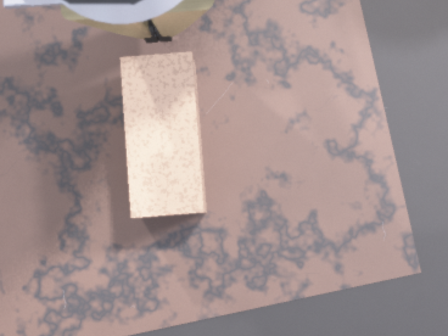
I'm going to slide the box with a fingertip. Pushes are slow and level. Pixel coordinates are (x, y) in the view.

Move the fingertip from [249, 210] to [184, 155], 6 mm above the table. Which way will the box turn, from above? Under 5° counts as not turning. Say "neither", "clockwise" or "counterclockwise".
clockwise
